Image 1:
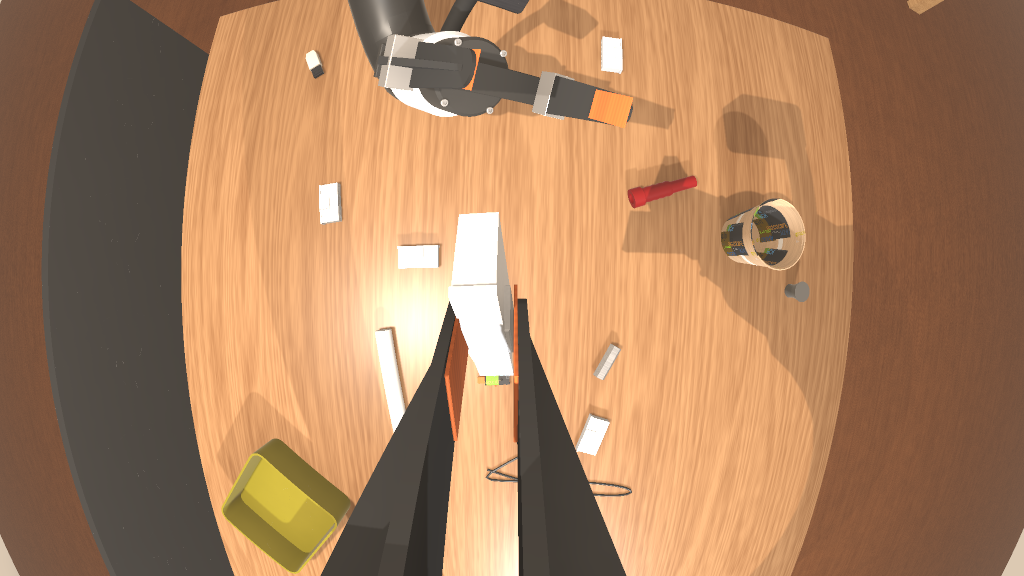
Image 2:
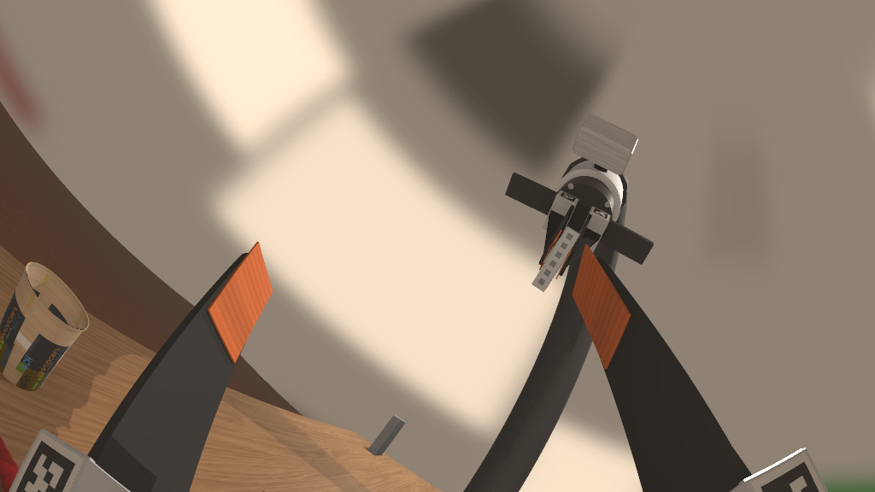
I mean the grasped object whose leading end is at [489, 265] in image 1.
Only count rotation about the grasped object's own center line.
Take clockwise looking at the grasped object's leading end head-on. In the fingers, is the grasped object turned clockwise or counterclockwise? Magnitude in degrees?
clockwise, 5°
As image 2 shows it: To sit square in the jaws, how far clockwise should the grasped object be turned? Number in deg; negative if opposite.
-5
